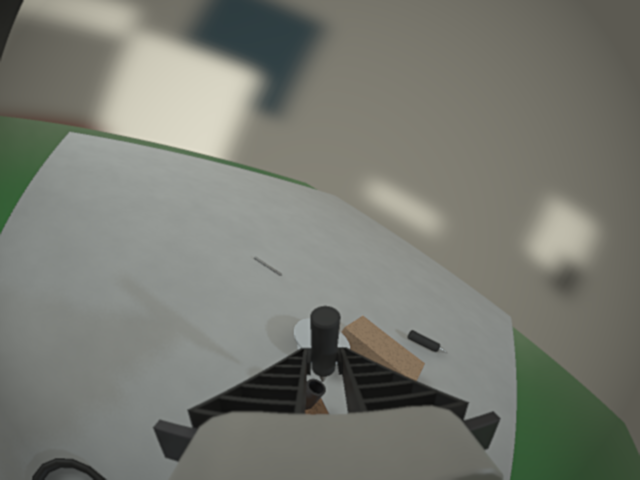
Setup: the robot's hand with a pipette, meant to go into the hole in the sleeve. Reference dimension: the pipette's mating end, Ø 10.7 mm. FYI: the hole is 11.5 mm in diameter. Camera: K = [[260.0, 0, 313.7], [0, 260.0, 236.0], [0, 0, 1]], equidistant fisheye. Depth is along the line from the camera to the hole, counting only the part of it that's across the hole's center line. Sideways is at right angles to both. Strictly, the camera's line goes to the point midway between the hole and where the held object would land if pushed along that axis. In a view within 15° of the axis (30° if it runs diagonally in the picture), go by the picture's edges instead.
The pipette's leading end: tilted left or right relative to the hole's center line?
right
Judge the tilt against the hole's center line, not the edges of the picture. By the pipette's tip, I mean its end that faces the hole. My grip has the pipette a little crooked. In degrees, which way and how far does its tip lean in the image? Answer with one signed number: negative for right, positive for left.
-15°
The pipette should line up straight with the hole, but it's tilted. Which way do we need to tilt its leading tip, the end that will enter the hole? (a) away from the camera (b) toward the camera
b
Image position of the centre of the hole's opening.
(316, 387)
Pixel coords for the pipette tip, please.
(322, 380)
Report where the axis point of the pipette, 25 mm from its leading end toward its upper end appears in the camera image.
(323, 361)
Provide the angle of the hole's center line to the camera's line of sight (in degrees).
44
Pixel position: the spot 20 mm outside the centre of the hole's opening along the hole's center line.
(329, 370)
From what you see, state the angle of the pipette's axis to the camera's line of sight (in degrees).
27
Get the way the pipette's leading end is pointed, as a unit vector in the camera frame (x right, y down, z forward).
[0.01, 0.85, 0.52]
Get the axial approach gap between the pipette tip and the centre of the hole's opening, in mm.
10
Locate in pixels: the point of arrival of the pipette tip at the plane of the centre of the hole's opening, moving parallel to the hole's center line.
(316, 388)
